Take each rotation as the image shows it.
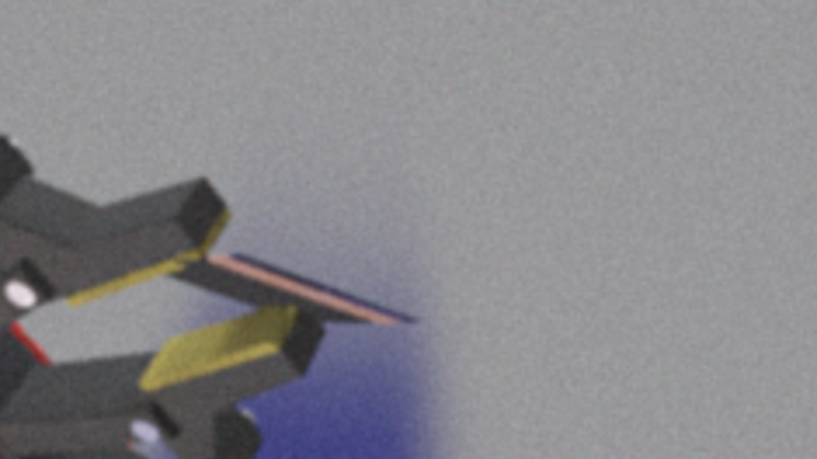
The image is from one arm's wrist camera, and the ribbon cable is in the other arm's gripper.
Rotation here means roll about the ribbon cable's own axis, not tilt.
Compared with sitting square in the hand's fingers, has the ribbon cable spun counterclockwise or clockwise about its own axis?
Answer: counterclockwise
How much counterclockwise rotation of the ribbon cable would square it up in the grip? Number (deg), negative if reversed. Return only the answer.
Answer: -29
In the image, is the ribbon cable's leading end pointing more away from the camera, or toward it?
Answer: toward
